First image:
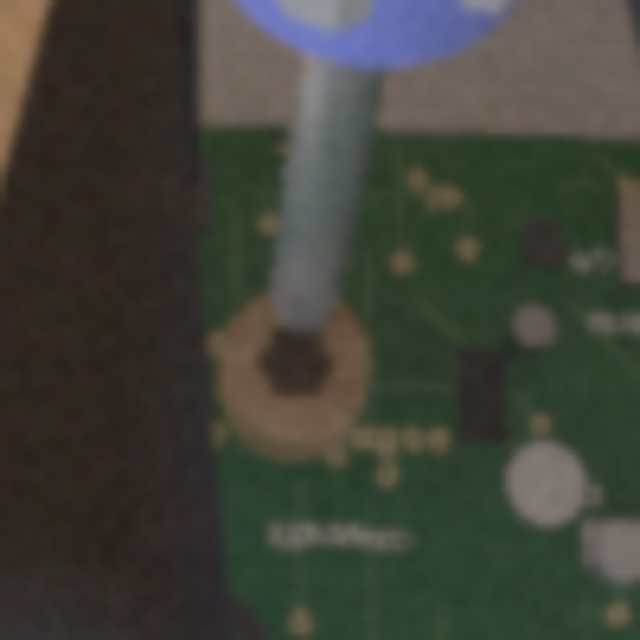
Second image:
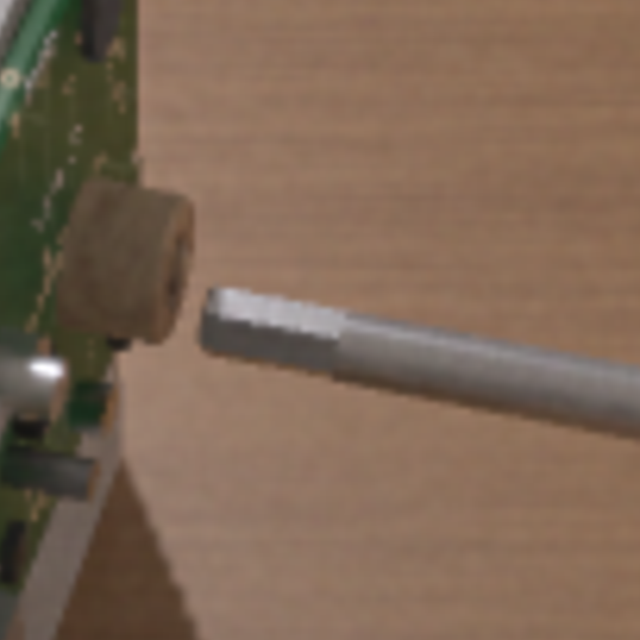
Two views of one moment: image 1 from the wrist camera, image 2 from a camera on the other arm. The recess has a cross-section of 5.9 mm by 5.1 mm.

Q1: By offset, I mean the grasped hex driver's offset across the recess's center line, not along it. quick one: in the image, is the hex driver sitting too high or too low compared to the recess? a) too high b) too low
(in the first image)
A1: a
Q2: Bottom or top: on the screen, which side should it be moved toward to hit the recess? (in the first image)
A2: bottom
